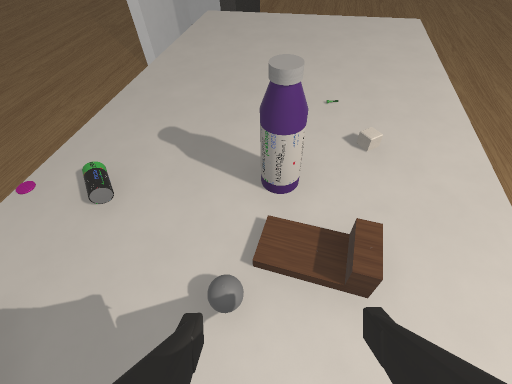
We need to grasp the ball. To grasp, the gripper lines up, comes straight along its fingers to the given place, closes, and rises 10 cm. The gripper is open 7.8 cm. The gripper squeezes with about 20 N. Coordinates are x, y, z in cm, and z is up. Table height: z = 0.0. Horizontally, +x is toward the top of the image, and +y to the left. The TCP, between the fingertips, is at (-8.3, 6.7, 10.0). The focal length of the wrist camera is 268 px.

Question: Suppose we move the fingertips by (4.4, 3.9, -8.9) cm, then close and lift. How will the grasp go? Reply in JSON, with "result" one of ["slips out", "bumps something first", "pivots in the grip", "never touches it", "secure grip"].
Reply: {"result": "secure grip"}

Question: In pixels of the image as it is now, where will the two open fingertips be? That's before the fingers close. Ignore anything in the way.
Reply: (183, 300) and (274, 297)

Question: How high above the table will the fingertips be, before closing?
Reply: 1.1 cm
